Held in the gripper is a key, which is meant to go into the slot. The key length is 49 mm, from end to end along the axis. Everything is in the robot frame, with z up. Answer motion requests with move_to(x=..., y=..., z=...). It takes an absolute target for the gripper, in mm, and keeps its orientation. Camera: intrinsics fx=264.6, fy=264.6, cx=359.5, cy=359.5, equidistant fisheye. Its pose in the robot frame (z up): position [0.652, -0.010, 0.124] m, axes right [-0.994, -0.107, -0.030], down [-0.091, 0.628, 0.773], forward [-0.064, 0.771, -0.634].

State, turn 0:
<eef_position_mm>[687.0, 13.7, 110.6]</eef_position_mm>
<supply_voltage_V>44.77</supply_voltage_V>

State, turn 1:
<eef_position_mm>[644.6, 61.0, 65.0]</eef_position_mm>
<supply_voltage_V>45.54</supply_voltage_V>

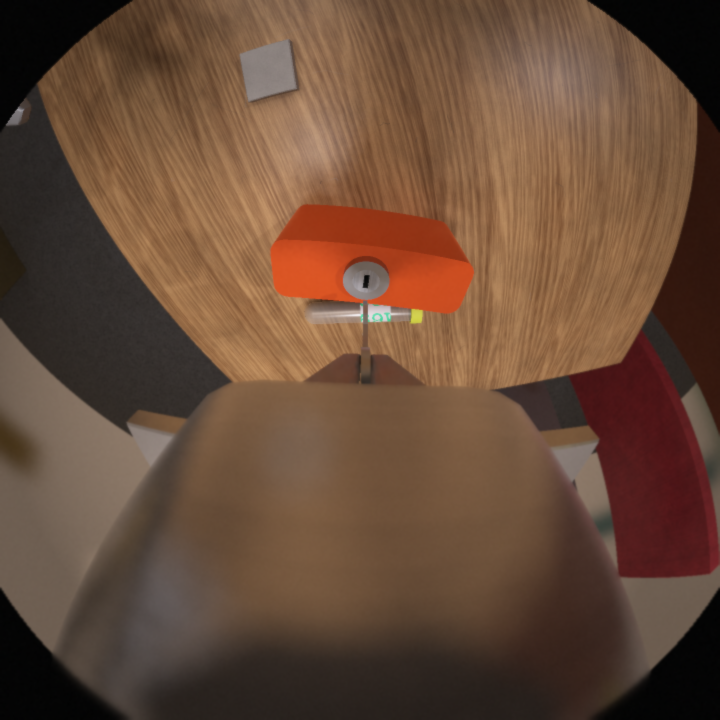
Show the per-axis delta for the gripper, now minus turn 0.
[-42.4, 47.3, -45.6]

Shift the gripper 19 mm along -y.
move_to(x=644.6, y=42.0, z=65.0)

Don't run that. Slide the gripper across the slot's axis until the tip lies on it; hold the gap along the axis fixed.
move_to(x=644.6, y=59.4, z=65.0)
